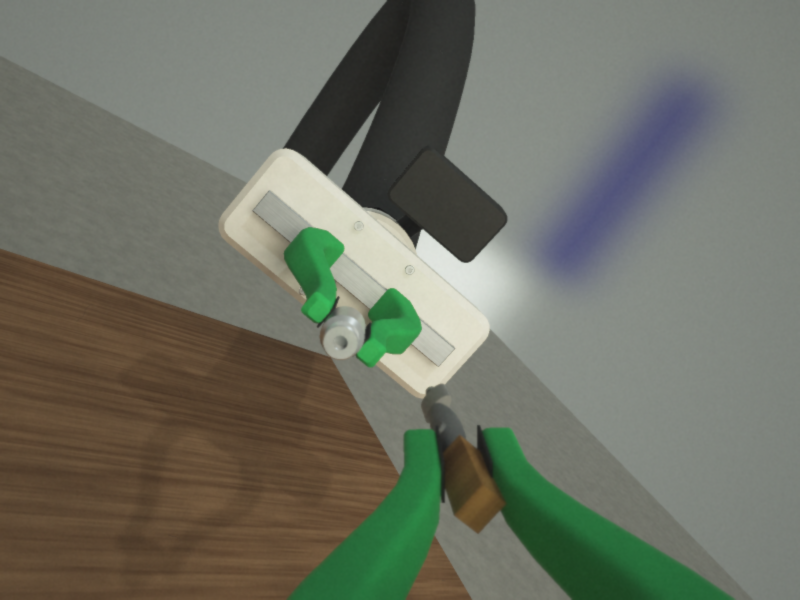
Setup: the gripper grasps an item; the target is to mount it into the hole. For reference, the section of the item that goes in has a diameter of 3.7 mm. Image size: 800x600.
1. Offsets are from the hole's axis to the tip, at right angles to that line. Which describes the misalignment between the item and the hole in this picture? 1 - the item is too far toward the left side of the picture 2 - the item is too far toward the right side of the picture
2
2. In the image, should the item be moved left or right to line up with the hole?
Left
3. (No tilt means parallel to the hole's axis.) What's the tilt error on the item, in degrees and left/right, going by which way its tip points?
3° left
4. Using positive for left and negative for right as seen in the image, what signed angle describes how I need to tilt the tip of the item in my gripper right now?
-3°
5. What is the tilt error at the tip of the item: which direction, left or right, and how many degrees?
Left, 3°
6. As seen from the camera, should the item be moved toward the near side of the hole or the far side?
near
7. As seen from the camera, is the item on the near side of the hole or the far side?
far
